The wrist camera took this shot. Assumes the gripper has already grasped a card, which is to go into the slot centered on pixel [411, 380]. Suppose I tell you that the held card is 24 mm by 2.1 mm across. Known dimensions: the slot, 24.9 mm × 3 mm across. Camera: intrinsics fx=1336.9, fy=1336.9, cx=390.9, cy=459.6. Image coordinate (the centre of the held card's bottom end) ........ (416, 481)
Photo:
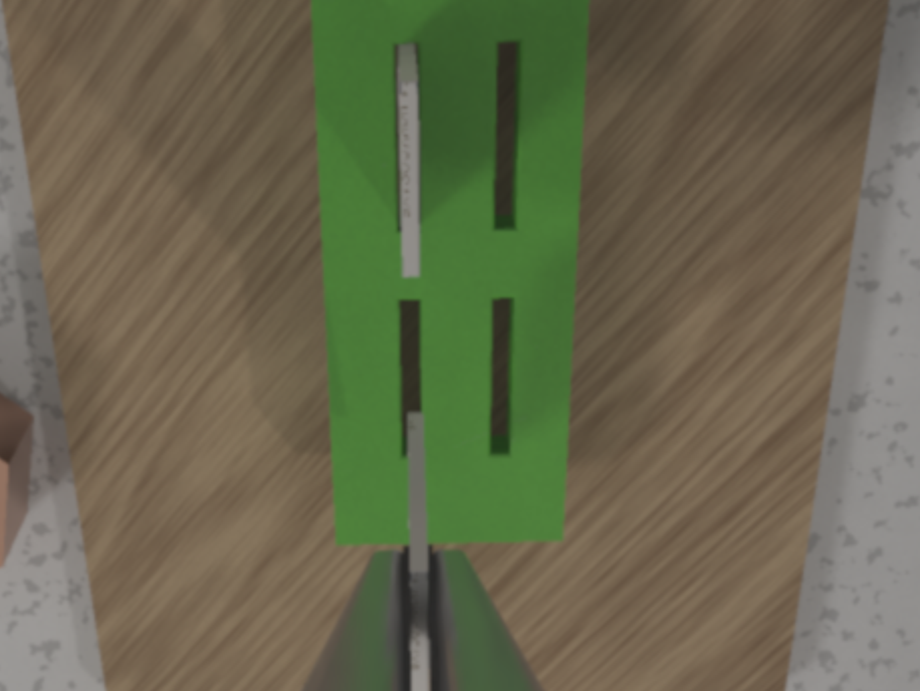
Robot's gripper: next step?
Tilt the card's tail end 9° toward the camera, pivoting on its leading end. Shift the card 10 mm toward the camera. Then guide it straight in.
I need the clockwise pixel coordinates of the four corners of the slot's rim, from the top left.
(399, 300), (420, 300), (422, 456), (401, 456)
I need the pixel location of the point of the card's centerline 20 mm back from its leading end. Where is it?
(418, 578)
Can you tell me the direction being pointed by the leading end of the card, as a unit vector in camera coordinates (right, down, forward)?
[0.00, -0.61, 0.79]
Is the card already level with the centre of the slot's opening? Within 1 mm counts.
no
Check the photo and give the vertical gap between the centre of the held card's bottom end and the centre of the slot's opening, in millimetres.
12 mm
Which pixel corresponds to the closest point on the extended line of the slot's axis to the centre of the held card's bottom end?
(412, 419)
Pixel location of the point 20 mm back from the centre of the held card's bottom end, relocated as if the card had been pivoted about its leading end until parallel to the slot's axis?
(419, 558)
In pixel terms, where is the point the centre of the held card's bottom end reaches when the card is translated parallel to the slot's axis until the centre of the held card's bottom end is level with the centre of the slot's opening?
(414, 440)
